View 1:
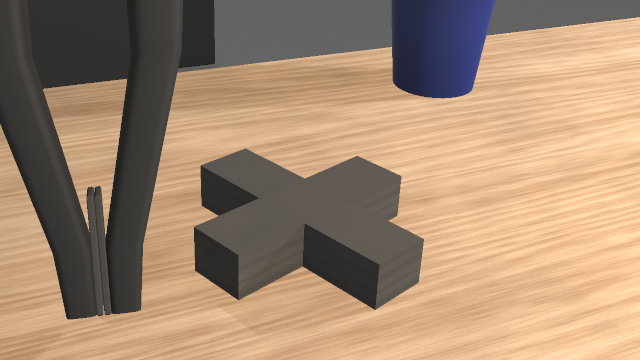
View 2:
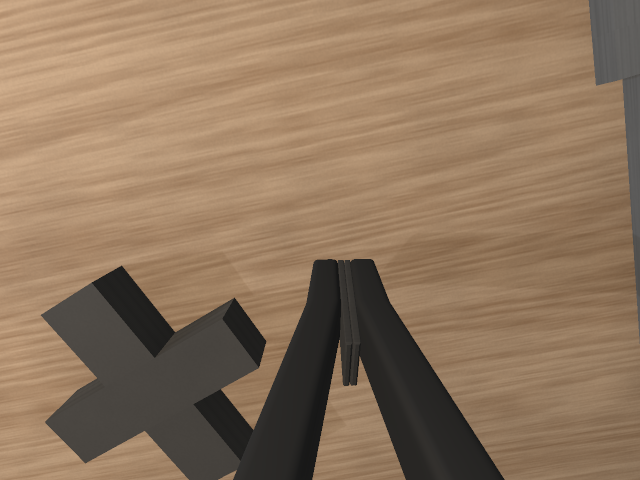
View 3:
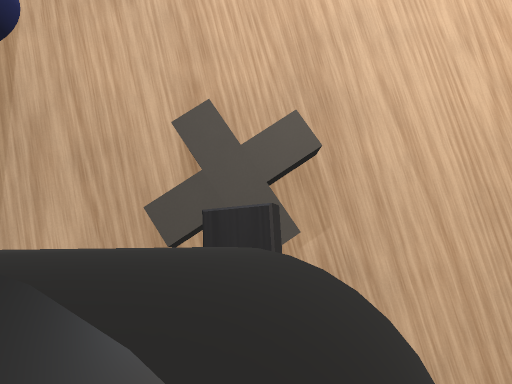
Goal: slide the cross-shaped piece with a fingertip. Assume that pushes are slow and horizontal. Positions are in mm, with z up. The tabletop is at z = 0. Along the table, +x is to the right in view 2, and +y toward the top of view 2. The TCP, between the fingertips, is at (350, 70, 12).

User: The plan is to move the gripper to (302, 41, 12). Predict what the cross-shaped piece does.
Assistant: It slides along with almost no turn.

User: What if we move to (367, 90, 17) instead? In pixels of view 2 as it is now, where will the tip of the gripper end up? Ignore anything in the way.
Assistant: (397, 227)

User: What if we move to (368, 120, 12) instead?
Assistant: (402, 129)

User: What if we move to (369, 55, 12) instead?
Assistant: (395, 321)
